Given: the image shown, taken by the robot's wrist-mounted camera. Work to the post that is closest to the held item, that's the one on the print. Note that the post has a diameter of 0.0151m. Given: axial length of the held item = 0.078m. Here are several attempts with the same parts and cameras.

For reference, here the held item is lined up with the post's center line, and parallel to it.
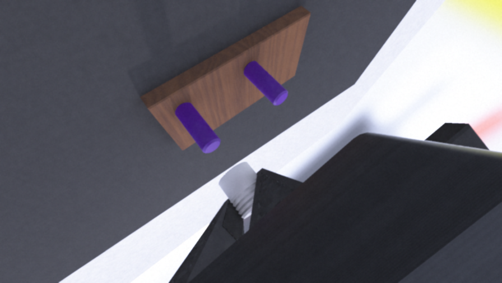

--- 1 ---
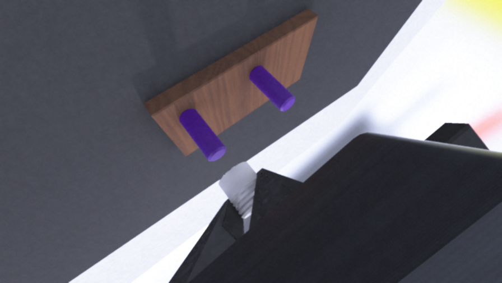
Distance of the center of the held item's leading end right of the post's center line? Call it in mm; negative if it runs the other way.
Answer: 0.4

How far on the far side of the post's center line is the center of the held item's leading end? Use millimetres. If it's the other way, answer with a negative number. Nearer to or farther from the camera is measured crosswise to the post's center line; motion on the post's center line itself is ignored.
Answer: 2.4

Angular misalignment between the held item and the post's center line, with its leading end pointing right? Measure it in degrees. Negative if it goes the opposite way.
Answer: 0

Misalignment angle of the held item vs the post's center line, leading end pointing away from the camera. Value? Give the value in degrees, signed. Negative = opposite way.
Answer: 0
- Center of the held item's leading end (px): (233, 173)
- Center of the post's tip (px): (218, 155)
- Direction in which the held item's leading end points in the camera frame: [-0.62, -0.71, 0.33]

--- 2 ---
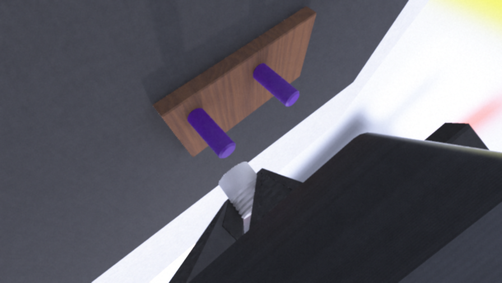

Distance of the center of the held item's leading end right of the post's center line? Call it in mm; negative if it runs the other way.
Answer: -7.4

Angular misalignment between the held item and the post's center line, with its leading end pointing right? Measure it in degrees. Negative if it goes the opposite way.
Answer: 3

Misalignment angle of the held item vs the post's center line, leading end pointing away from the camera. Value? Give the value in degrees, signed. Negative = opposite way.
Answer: -1
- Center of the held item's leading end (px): (233, 173)
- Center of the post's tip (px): (228, 151)
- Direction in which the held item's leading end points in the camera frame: [-0.62, -0.71, 0.33]

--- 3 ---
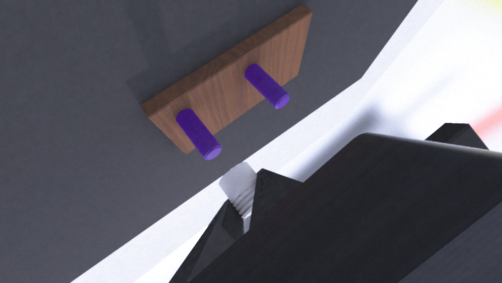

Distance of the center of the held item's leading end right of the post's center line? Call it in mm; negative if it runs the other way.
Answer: 2.1

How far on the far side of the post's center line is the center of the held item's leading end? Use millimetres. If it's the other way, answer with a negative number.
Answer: -0.5

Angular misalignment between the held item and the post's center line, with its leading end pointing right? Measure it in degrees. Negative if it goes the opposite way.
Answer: 0

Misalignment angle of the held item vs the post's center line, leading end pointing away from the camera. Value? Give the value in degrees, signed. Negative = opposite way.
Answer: 0
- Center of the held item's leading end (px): (233, 173)
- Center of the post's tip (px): (214, 154)
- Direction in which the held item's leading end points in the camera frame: [-0.62, -0.71, 0.33]

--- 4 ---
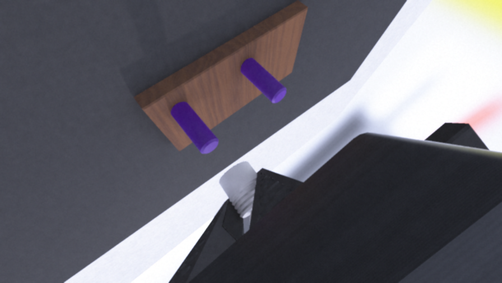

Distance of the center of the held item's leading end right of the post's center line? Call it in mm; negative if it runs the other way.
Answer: 1.3

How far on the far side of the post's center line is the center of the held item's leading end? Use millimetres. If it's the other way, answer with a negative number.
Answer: 4.7

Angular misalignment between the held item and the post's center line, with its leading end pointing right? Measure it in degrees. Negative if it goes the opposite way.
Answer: 4

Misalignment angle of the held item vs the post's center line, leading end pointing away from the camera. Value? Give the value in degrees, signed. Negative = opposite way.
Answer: 4
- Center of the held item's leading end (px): (234, 172)
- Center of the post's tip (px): (211, 147)
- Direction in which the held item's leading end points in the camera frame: [-0.58, -0.72, 0.38]

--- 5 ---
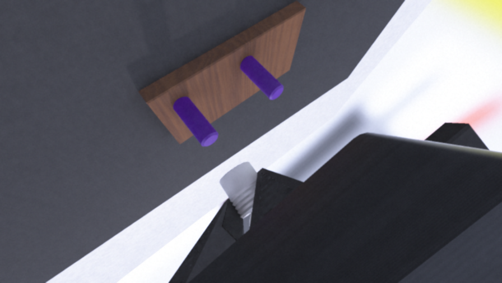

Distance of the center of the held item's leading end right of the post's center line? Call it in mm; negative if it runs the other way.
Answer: -0.9

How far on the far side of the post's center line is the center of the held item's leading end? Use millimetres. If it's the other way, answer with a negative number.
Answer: -4.1

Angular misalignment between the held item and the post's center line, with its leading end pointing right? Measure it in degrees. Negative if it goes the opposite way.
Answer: 4

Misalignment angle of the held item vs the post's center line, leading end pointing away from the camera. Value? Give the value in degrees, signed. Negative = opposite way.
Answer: 0
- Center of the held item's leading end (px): (234, 172)
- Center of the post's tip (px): (211, 140)
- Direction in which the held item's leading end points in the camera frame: [-0.57, -0.77, 0.30]

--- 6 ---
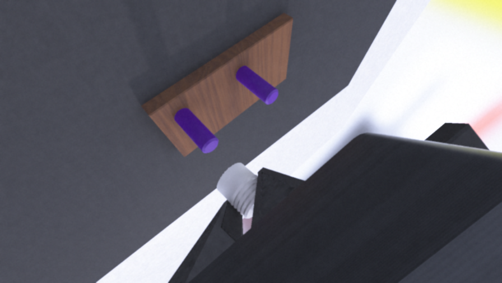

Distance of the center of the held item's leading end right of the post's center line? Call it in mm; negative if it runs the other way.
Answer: -4.7

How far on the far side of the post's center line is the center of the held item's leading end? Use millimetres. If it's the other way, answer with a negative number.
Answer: -4.0

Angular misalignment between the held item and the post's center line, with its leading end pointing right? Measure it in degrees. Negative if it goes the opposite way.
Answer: -5

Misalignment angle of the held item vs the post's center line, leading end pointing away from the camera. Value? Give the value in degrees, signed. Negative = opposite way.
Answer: 4
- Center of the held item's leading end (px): (230, 176)
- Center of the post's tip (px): (211, 146)
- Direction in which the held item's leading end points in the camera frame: [-0.72, -0.54, 0.43]

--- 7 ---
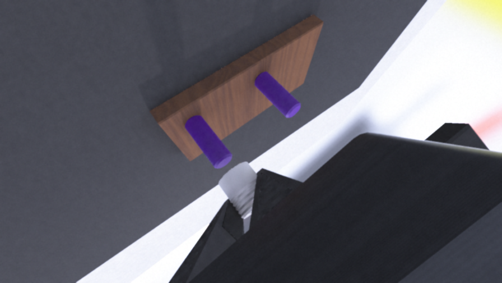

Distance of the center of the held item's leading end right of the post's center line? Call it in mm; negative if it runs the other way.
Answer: 0.2

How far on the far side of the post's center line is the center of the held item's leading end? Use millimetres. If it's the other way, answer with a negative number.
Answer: 0.0

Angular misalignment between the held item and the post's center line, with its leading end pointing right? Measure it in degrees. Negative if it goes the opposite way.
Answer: 0

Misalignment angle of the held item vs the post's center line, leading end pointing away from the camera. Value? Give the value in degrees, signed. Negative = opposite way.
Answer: 0
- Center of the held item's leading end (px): (233, 173)
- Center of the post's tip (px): (224, 162)
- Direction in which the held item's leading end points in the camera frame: [-0.62, -0.72, 0.32]
